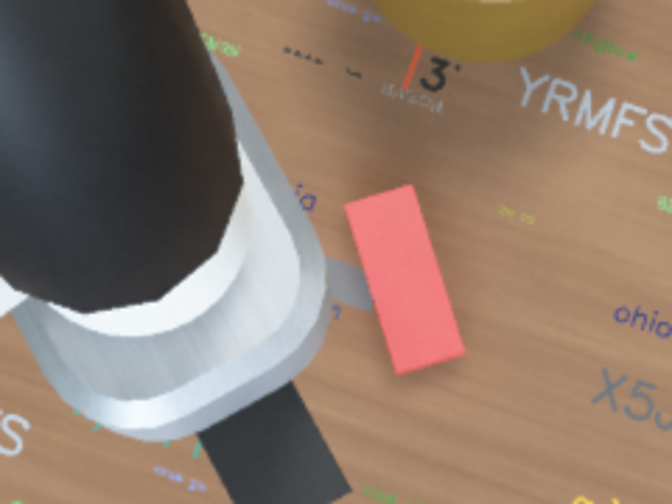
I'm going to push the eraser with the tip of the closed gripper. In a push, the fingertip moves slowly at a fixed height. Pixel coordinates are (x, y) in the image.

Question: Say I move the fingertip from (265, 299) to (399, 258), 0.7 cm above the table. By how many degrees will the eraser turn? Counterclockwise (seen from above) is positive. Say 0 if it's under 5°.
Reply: -19
